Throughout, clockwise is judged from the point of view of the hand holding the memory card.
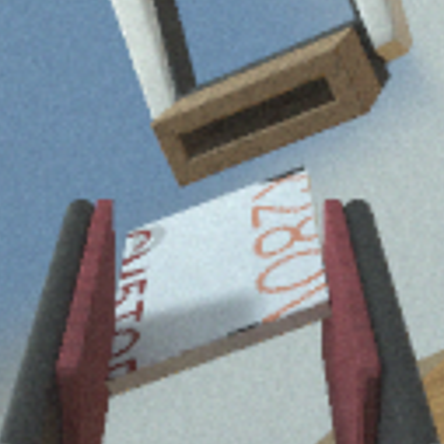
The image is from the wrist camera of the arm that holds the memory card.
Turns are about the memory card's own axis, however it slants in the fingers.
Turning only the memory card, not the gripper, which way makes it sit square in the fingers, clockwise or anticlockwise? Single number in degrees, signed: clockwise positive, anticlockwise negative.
+22

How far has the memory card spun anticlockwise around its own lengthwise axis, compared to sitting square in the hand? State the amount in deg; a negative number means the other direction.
+22

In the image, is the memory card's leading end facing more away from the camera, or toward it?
Away
